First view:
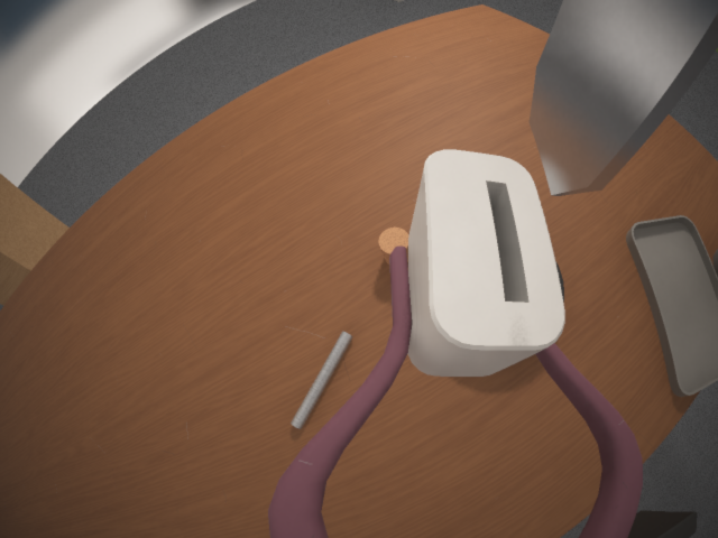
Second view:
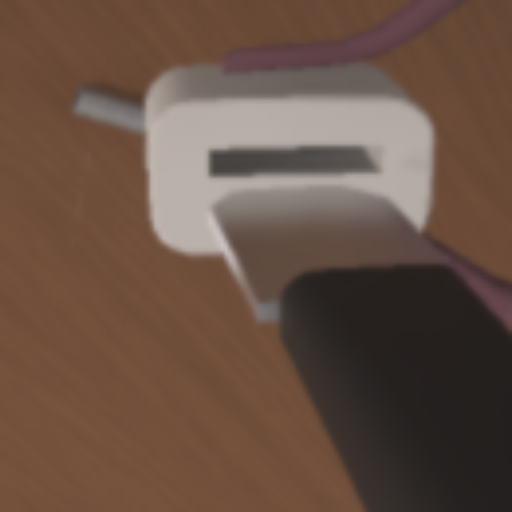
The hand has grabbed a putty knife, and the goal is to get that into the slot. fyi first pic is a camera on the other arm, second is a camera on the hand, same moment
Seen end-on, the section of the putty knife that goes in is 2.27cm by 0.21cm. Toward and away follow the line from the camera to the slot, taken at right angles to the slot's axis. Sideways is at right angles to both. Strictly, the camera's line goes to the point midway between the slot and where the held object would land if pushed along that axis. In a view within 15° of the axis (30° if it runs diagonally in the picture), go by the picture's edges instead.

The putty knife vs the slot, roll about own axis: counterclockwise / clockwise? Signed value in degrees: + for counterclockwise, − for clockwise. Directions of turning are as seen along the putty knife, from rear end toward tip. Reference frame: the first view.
0

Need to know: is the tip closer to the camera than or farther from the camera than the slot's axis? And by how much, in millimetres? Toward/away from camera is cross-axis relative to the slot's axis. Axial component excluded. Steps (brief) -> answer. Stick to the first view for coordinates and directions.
The first view: tip at (542, 156), slot at (507, 235)
The second view: tip at (285, 190), slot at (296, 160)
Let g be the gap along the axis, d the offset away from the first view's camera, and s the offset to the right in the first view
s ≈ -1.6 mm
In the first view it looks 12.9 mm out along the axis: 0.66 g + 0.75 d + 0.02 s = 12.9
In the second view it looks 3.1 mm out along the axis: 0.31 g - 0.82 d - 0.48 s = 3.1
Solving: g = 16.0 mm, d = 3.2 mm
Answer: Farther, 3.2 mm

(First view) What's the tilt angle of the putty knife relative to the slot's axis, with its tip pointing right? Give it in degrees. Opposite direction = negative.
-3

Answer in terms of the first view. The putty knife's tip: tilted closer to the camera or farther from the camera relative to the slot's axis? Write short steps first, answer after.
If it were straight, the putty knife would be seen about 56° from end-on
It's seen about 52° from end-on
Its rear end leans 56 - 52 = 4° closer to the camera, so its tip points farther from the camera
Answer: Farther
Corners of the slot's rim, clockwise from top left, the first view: (485, 180), (505, 183), (529, 302), (504, 301)
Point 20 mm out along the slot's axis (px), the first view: (558, 151)
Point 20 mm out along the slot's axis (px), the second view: (317, 203)
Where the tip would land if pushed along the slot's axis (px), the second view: (272, 157)
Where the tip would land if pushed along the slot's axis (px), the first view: (506, 219)
